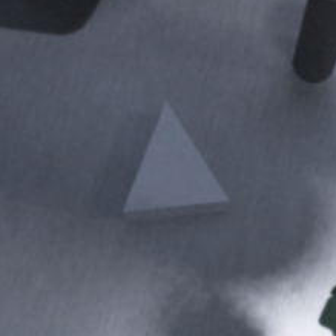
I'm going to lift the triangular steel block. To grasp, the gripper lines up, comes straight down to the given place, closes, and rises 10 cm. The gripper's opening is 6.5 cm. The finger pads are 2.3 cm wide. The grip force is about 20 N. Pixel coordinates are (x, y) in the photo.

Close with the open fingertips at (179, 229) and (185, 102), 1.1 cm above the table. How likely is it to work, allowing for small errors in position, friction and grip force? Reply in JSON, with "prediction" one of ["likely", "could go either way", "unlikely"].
{"prediction": "likely"}
